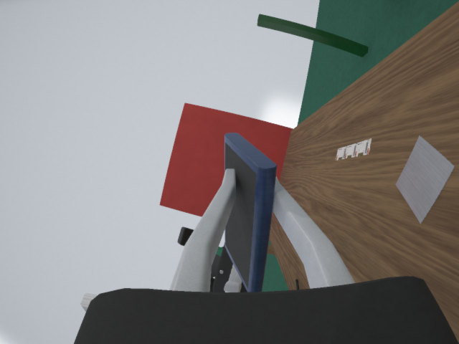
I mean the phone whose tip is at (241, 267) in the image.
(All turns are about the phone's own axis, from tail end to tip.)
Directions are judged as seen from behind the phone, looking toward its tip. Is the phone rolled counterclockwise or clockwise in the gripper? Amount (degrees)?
counterclockwise, 19°
